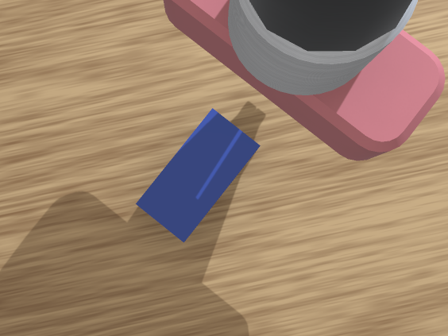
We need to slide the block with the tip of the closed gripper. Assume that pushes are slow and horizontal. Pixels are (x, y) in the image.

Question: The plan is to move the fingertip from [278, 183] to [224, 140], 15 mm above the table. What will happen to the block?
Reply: It slides, and turns counterclockwise by about 30° (seen from above).
